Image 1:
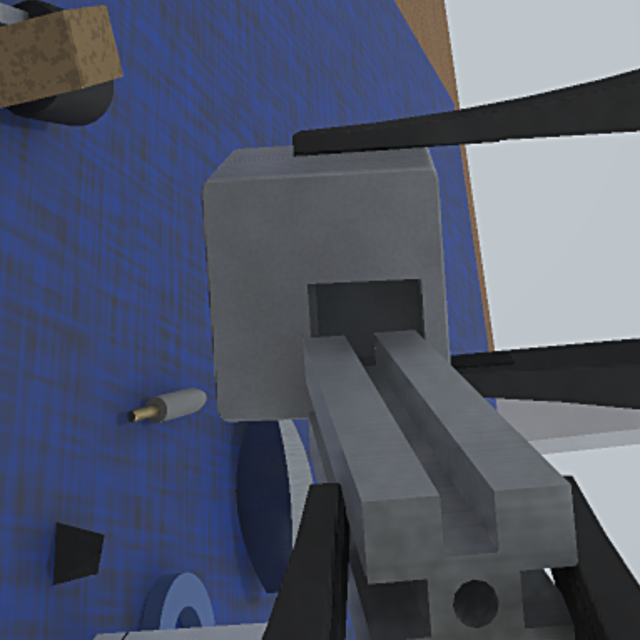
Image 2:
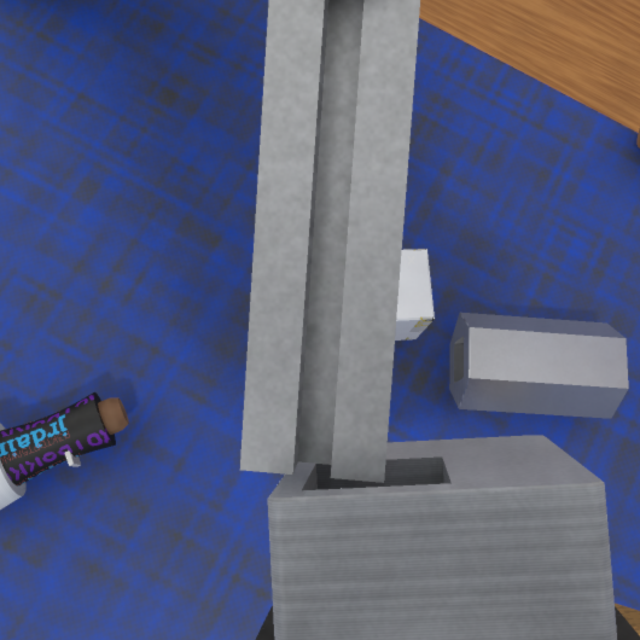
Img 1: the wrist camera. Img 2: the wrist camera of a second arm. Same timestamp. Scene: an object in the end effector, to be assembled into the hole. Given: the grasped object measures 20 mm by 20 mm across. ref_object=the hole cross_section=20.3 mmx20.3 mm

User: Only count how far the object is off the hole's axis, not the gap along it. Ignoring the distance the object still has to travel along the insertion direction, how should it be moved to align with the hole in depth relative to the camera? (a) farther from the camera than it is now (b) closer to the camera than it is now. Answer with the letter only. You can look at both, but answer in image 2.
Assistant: b
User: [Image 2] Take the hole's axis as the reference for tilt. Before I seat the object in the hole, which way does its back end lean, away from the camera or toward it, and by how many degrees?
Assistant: Toward the camera, by 8 degrees.
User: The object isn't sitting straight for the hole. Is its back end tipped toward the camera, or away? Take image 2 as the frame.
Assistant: Toward
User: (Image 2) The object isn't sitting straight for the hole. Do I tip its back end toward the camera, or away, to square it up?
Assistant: Away
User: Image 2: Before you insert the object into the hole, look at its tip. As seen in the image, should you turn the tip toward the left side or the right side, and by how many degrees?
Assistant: The right side, 7 degrees
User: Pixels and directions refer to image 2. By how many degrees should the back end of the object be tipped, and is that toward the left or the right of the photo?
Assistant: 7°, toward the left.
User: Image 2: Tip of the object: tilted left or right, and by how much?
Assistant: Left by 7°
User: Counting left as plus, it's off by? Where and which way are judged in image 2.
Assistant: 8.6 mm
